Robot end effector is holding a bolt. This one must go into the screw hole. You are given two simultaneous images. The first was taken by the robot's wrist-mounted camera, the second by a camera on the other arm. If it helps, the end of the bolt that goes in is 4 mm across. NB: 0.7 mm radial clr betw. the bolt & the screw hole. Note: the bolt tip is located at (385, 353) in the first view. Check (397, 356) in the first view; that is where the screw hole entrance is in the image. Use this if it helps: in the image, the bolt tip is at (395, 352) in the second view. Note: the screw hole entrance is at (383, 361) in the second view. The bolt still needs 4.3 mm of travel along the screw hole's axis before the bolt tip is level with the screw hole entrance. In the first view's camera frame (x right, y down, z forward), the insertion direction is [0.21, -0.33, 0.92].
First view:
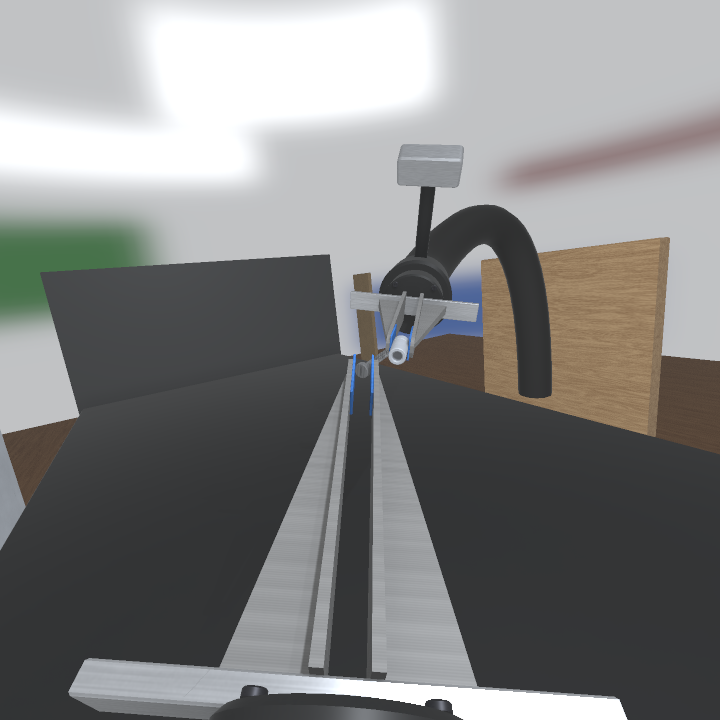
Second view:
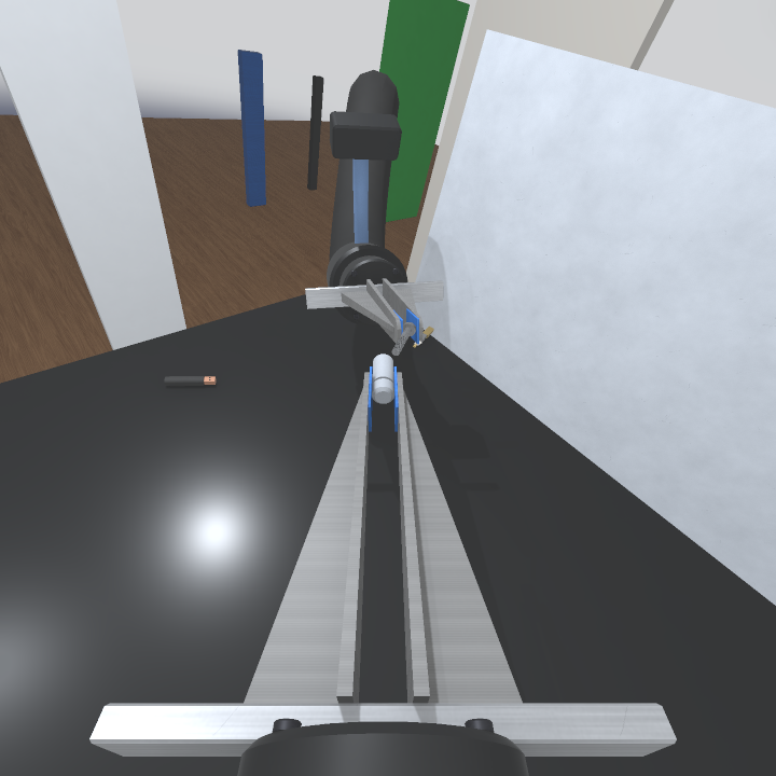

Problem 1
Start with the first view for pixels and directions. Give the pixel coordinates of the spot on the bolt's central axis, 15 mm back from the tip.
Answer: (372, 362)
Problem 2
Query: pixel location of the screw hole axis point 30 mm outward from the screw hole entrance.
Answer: (390, 378)
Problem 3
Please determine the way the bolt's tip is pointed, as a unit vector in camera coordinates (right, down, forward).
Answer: [0.51, -0.31, 0.80]
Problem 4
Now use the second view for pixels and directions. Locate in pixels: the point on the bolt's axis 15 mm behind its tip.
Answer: (403, 338)
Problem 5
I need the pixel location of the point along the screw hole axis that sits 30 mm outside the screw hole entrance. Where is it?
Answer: (383, 330)
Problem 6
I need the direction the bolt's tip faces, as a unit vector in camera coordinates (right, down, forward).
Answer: [-0.31, 0.55, -0.77]
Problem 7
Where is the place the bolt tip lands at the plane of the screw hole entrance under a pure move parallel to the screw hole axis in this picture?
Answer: (395, 357)
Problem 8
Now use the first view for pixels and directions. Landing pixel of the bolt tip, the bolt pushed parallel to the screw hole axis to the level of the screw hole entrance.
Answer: (386, 350)
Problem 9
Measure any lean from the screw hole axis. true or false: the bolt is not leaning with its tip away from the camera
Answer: true
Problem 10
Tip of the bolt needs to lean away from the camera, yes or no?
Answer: Yes
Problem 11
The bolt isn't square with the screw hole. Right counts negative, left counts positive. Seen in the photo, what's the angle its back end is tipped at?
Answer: 17°
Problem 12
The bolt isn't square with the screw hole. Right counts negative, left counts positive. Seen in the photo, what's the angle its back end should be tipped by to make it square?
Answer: -17°
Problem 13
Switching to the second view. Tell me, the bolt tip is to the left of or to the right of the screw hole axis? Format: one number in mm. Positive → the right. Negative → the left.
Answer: 6.1
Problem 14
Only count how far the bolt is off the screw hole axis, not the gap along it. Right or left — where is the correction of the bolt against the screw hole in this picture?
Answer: Left
